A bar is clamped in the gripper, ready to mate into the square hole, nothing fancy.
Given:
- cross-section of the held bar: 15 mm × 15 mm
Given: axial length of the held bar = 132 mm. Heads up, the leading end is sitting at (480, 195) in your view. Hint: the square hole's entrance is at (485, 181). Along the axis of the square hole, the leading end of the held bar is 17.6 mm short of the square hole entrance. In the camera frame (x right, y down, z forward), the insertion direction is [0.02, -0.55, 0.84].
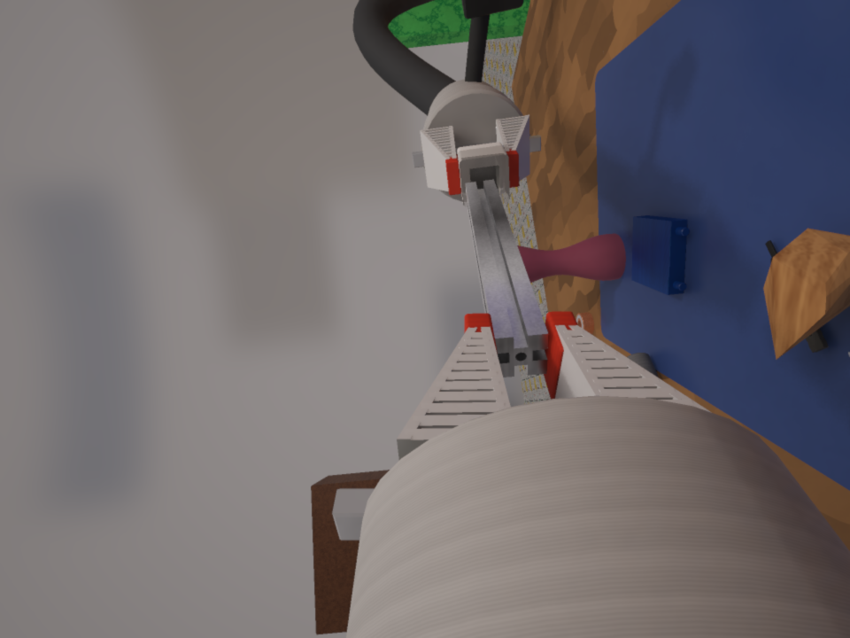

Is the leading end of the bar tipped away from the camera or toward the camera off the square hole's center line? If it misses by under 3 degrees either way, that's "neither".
neither
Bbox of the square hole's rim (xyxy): [469, 165, 500, 197]
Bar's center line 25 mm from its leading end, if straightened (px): (484, 212)
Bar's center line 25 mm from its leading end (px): (484, 213)

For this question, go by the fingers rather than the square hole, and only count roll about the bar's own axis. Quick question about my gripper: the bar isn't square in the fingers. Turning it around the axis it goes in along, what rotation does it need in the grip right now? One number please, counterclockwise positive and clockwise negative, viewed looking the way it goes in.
-5°

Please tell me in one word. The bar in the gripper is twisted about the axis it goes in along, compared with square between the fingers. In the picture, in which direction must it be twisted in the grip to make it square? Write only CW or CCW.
CW
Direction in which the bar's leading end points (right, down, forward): [0.02, -0.56, 0.83]
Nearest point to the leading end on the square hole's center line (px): (488, 191)
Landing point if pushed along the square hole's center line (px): (477, 184)
